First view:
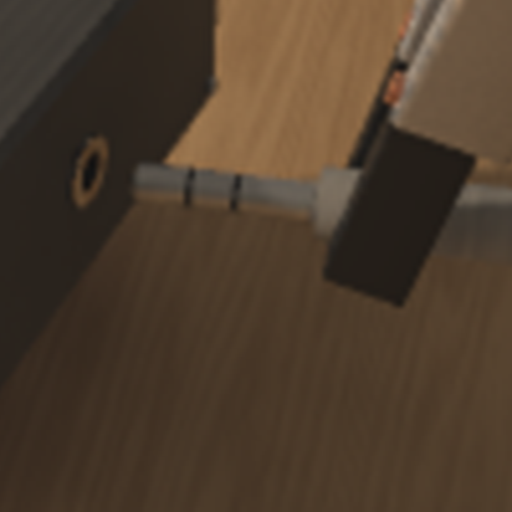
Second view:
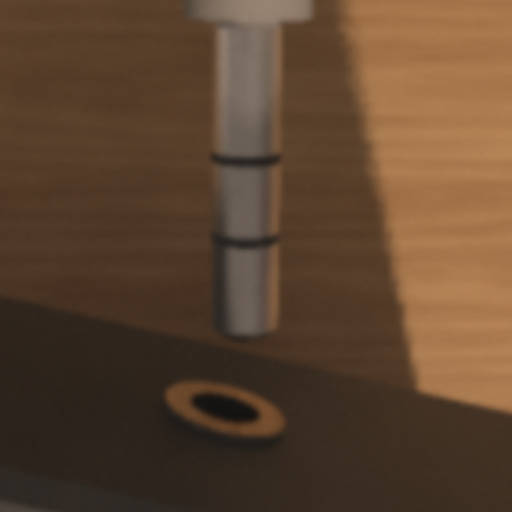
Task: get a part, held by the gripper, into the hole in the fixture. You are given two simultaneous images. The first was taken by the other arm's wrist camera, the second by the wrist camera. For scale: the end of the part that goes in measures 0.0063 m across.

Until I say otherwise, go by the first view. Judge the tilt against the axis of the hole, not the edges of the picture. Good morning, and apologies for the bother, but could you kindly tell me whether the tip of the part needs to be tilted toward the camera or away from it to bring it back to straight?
Away

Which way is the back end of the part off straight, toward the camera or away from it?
Away from the camera, by 9°.

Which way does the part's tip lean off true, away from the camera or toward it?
Toward

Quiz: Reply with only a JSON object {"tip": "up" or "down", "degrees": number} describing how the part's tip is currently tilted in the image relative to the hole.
{"tip": "down", "degrees": 9}

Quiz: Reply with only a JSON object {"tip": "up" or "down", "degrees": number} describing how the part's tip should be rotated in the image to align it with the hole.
{"tip": "up", "degrees": 9}

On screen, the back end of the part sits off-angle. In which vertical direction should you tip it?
Down
